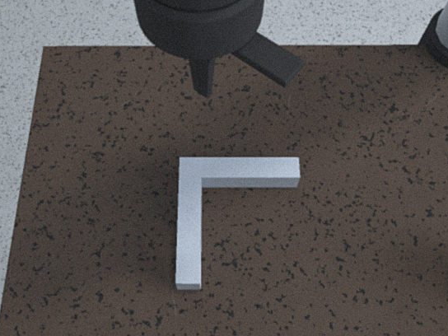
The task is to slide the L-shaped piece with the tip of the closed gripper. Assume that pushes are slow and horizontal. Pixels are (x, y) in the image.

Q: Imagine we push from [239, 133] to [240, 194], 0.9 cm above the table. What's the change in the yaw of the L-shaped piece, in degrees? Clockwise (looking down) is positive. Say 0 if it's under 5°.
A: 18

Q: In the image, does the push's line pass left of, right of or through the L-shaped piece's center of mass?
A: Right of it

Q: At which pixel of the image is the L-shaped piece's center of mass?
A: [216, 199]

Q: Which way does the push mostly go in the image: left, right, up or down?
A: down
